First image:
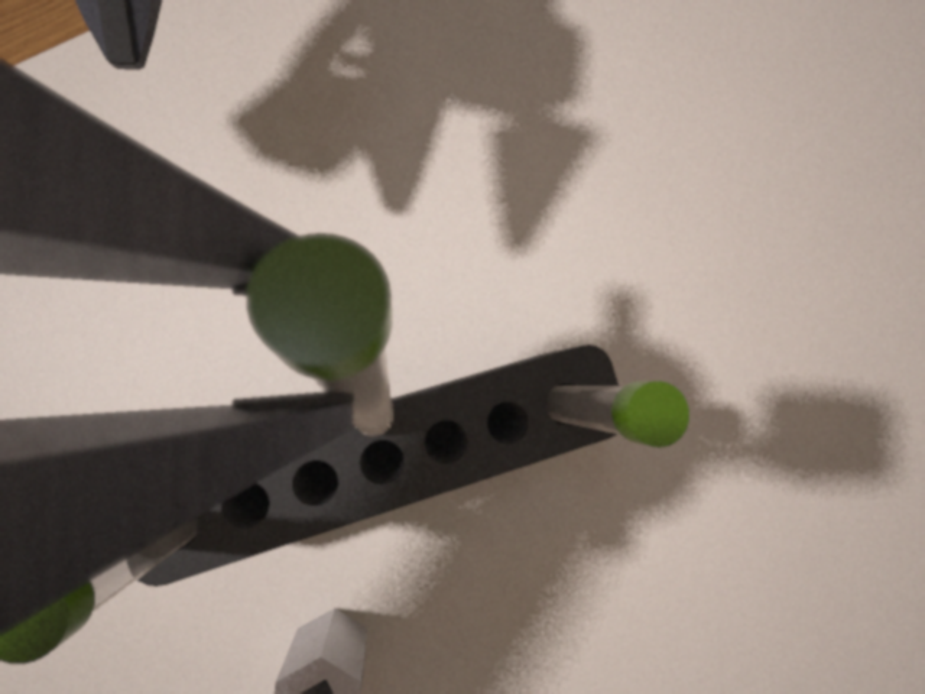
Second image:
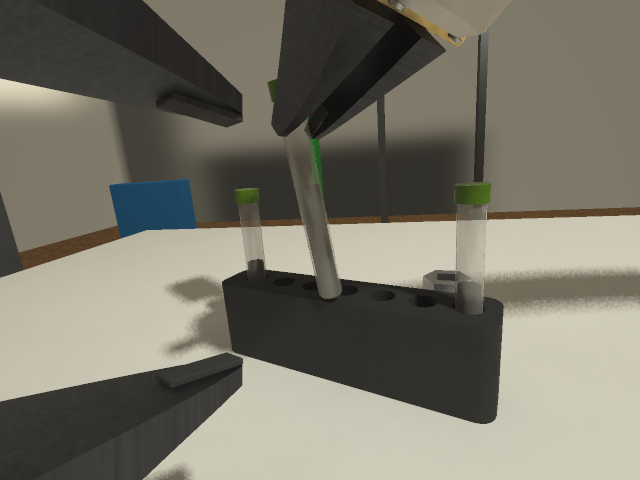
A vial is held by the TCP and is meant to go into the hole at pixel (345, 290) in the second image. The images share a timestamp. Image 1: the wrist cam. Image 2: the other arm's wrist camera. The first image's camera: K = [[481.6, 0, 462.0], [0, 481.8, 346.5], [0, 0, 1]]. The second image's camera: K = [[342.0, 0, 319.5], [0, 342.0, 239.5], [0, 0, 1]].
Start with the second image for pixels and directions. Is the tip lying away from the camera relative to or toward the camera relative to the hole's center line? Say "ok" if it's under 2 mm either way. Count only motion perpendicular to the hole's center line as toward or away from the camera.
toward
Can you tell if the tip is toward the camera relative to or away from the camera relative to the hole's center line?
toward
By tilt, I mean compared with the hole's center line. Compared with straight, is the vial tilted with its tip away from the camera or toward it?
It's tilted with its tip away from the camera.
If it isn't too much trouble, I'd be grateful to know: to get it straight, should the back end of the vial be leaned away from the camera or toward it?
Away
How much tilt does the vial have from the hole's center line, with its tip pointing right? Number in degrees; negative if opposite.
7
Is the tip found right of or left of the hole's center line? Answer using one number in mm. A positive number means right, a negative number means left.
-8.1
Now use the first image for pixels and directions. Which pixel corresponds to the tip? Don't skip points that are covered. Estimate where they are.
(373,416)
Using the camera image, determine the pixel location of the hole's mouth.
(382,462)
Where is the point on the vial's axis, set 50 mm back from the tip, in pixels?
(360,387)
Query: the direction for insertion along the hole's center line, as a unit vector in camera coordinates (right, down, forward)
[-0.13, 0.08, 0.99]
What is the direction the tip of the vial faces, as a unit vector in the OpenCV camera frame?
[-0.12, 0.26, 0.96]
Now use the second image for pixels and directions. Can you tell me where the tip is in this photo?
(330,293)
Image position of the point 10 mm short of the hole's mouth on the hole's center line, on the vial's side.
(344,273)
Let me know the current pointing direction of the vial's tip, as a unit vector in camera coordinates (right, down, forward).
[0.20, 0.91, 0.36]
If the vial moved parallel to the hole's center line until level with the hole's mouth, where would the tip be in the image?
(331,300)
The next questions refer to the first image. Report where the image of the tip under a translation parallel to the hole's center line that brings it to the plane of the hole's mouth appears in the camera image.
(374,415)
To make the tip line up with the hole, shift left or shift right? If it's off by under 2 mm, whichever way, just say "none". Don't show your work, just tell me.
right
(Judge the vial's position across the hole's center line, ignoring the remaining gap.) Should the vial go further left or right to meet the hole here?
right
